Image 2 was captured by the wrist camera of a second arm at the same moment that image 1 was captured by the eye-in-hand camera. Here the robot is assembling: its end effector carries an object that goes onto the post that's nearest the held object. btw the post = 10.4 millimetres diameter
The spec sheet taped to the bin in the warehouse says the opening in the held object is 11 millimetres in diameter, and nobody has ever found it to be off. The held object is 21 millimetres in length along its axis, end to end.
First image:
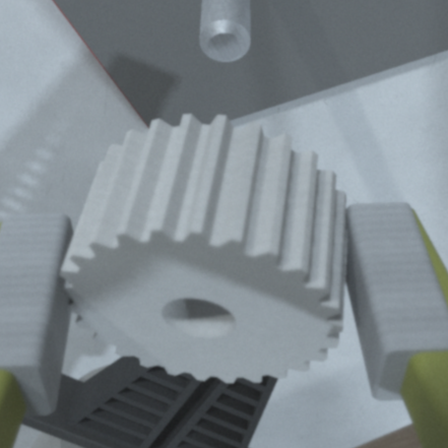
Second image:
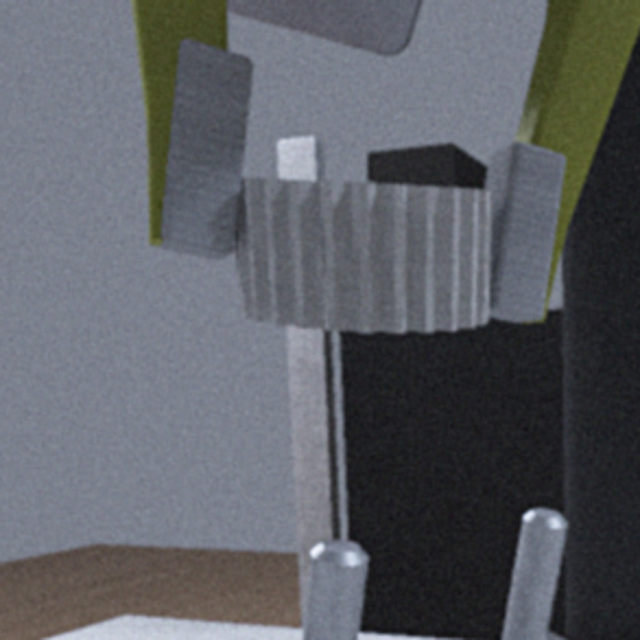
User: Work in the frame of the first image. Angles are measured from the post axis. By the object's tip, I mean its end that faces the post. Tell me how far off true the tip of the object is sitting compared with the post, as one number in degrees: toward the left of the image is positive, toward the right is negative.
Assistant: -8°
